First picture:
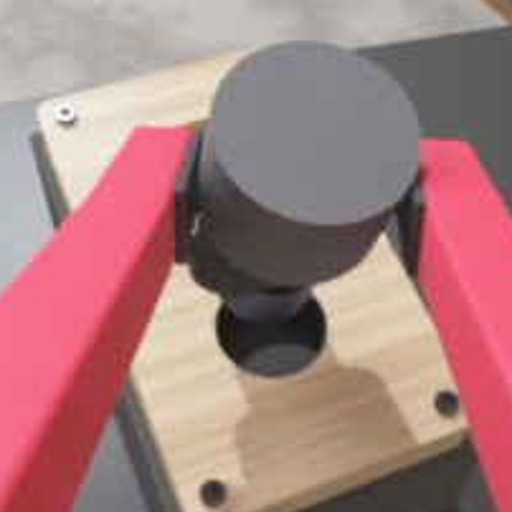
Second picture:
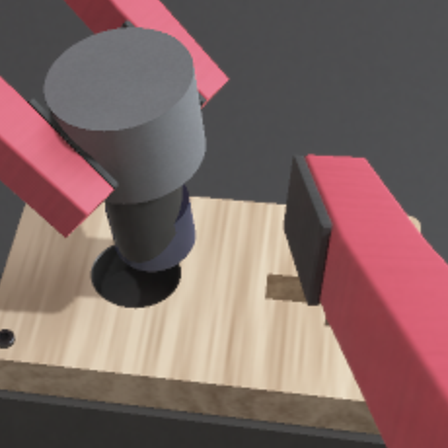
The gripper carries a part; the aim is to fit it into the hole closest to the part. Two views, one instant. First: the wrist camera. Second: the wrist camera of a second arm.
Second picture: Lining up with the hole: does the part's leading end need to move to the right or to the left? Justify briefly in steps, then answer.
Tip at [155, 241], hole at [135, 272]
Gap along the axis ≈ 11.5 mm
Pushed straight in, it lands at [156, 273]
Its miss has a component of 21.0 px to the right
Scale that way ≈ 4.08 px/mm
Offset = 21.0 / 4.08 = 5.1 mm
Final answer: Left
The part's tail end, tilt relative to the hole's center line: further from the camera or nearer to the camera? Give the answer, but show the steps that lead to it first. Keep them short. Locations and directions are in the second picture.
Tip at [155, 241]
50 mm back along its center line: [119, 80]
If it were straight, that would be at [150, 71]
The difference has a component of 5.7 px nearer to the camera
At about 3.18 px/mm, that's 5.7 / 3.18 = 1.8 mm
Its tail end leans asin(1.8 / 50) = 2° that way, so its tip points further from the camera
Final answer: Nearer
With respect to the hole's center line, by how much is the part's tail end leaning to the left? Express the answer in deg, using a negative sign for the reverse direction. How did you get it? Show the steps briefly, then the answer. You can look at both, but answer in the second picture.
Tip at [155, 241]
50 mm back along its center line: [119, 80]
If it were straight, that would be at [150, 71]
The difference has a component of 32.0 px to the left
At about 5.02 px/mm, that's 32.0 / 5.02 = 6.4 mm
Its tail end leans asin(6.4 / 50) = 7° that way, so its tip points to the right
Final answer: +7
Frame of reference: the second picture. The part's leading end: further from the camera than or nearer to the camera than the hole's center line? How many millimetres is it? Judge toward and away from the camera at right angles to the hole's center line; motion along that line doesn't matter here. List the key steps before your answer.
The second picture: tip at [155, 241], hole at [135, 272]
The first picture: tip at [261, 276], hole at [271, 325]
Let g be the gap along the axis, d the offset away from the second picture's camera, and s the offset to the right in the second picture
s ≈ 5.1 mm
In the second picture it looks 7.3 mm out along the axis: 0.66 g + 0.76 d - 0.01 s = 7.3
In the first picture it looks 8.9 mm out along the axis: 0.45 g - 0.58 d + 0.68 s = 8.9
Solving: g = 11.6 mm, d = -0.4 mm
Final answer: 0.4 mm nearer
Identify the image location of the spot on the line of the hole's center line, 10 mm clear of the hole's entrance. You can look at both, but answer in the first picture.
[274, 301]
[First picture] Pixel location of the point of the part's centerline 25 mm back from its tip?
[285, 214]
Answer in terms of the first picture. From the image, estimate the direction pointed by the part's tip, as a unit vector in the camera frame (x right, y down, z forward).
[-0.19, 0.41, 0.89]
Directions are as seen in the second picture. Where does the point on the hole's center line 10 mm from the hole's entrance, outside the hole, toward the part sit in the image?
[134, 245]
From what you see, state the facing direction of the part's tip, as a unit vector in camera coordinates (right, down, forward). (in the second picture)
[0.18, 0.60, 0.78]
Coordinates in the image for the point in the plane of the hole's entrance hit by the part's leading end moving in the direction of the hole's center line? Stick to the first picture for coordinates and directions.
[258, 305]
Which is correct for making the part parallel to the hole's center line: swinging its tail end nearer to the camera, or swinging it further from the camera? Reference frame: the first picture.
Further
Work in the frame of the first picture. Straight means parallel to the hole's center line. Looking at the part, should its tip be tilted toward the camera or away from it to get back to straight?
toward
